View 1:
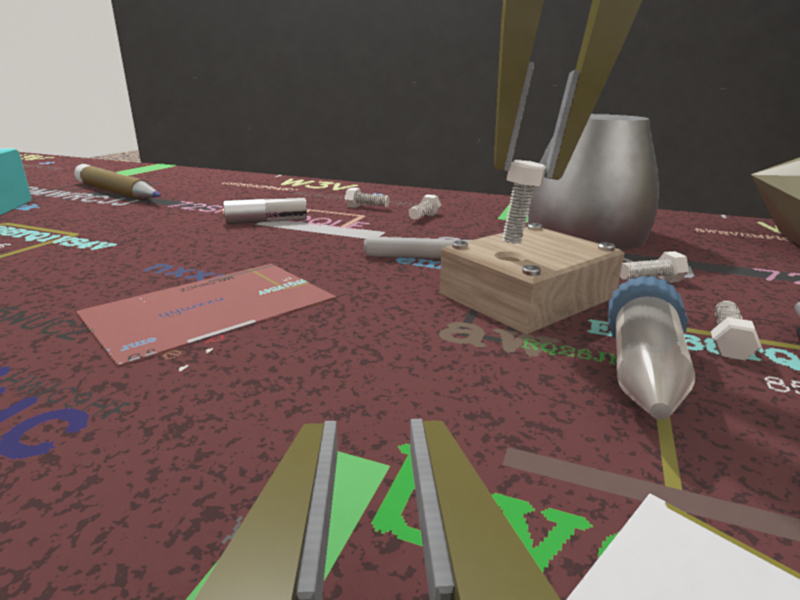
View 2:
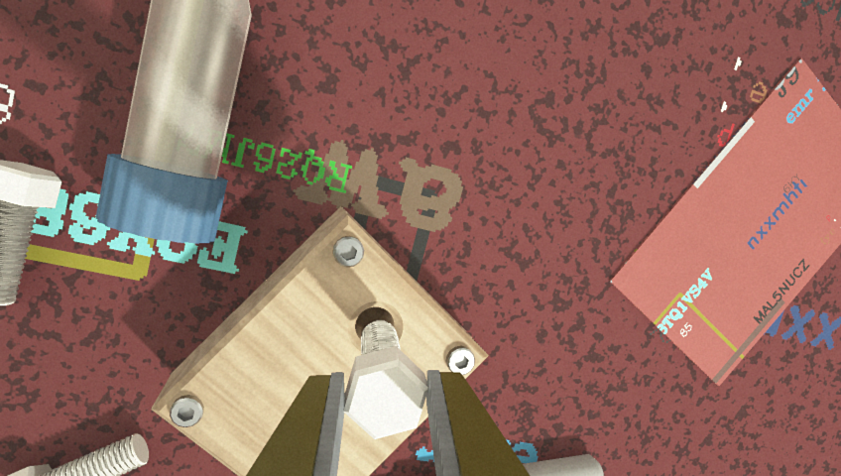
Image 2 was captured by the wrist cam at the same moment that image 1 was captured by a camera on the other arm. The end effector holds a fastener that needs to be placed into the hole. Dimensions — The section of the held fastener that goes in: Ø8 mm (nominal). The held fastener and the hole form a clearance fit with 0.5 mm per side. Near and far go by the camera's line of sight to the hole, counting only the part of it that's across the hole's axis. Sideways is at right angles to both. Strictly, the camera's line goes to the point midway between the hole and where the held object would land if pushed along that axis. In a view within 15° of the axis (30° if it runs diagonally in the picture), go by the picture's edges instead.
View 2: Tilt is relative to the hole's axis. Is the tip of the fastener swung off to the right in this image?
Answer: Yes.
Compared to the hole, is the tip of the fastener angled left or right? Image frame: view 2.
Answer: Right.
